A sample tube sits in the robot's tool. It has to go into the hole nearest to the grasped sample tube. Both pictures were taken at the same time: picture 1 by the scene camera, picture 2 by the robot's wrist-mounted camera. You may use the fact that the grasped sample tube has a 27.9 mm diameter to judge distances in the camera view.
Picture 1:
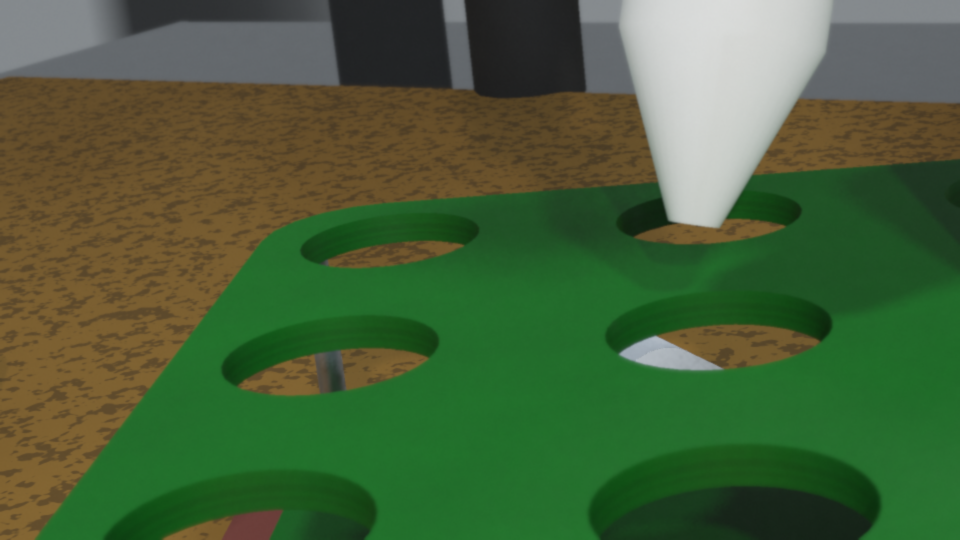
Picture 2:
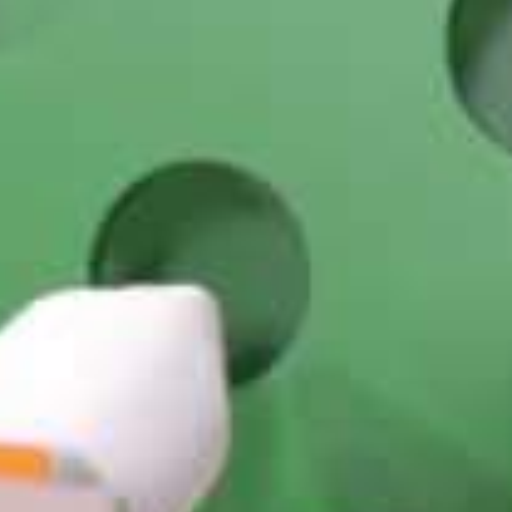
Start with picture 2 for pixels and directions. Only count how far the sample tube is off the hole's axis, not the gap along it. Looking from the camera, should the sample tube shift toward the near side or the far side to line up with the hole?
Far side
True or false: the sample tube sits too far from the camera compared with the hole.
False
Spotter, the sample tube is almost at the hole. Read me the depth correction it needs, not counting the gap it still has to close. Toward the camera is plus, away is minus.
-3.7 mm
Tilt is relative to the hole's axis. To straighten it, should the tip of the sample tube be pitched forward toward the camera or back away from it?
The tip should be pitched back away from the camera.
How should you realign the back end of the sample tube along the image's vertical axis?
Tilt it up
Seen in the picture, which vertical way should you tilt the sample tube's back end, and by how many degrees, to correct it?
Up, 18.4°
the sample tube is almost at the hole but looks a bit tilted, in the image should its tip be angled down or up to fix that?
its tip should be angled down.
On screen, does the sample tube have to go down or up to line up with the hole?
Up
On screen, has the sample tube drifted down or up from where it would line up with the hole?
Down
